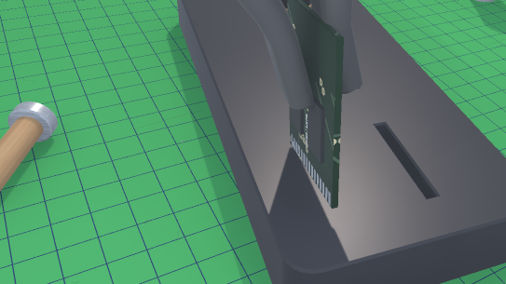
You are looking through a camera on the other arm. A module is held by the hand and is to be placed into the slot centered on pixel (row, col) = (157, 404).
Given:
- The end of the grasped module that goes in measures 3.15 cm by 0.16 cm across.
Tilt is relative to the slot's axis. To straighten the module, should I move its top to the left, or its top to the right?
Top to the right
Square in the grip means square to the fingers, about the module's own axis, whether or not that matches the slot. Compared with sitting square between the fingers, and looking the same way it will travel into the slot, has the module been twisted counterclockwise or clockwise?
counterclockwise
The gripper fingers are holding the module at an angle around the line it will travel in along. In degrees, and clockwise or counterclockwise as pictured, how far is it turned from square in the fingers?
4.1 degrees, counterclockwise
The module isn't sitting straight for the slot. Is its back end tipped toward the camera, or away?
Away
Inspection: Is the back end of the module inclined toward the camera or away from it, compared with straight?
The back end is inclined 6.4° away from the camera.
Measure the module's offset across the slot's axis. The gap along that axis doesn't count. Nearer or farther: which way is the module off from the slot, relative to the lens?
Nearer
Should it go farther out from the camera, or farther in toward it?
Farther out from the camera, 14.9 mm.
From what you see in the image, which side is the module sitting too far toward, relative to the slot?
The left
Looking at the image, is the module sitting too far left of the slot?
Yes
